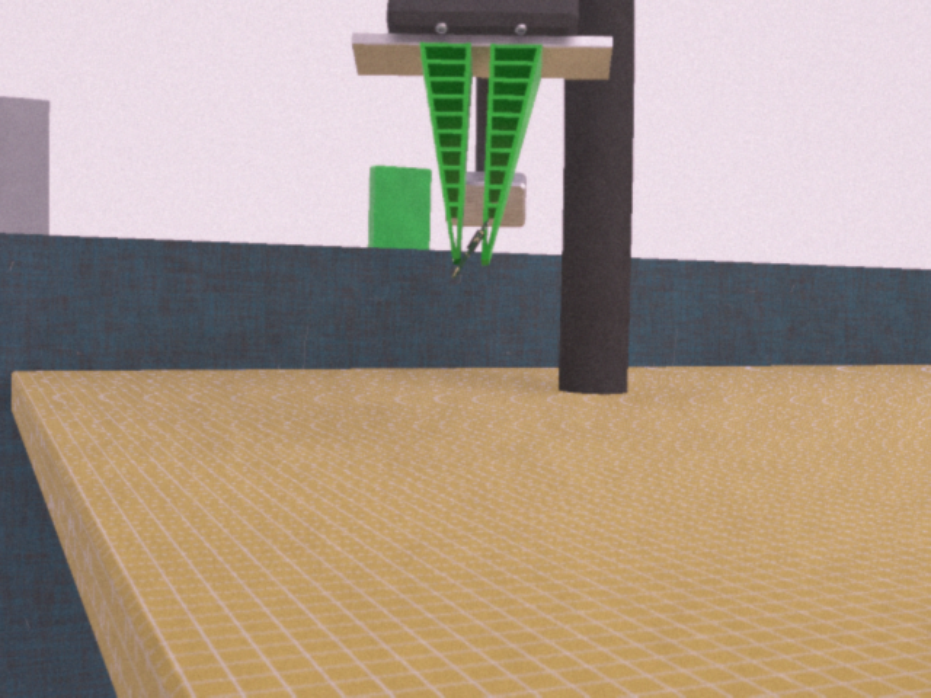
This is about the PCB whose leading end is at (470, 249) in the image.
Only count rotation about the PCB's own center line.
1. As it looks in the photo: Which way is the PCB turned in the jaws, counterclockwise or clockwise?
Clockwise

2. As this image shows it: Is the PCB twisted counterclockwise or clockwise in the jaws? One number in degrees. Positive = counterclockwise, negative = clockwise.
-30.1

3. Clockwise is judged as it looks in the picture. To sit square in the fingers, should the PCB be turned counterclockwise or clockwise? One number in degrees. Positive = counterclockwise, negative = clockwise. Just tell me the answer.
30.1

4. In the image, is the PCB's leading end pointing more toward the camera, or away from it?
Toward
